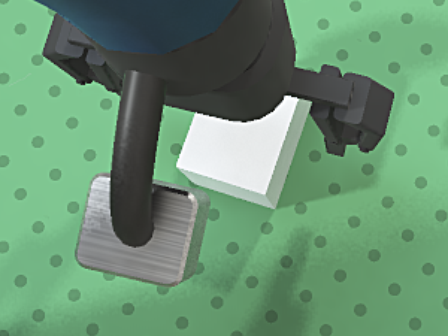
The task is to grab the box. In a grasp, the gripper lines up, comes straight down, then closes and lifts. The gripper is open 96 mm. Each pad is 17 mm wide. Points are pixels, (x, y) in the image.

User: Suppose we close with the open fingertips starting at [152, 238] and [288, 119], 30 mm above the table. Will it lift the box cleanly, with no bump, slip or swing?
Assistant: No
